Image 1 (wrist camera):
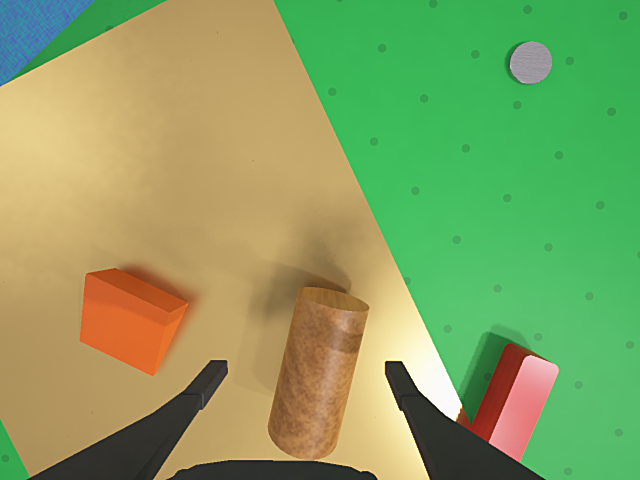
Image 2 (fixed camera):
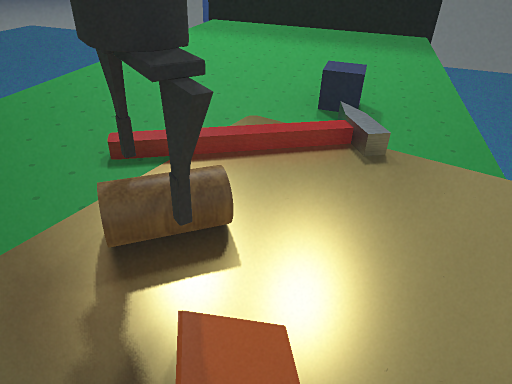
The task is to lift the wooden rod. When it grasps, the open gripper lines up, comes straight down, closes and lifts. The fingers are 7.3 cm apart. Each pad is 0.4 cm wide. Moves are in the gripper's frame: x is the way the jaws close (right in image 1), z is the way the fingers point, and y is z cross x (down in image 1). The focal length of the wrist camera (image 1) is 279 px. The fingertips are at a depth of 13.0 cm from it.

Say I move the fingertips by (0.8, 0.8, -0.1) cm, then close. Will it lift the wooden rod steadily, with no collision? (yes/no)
no
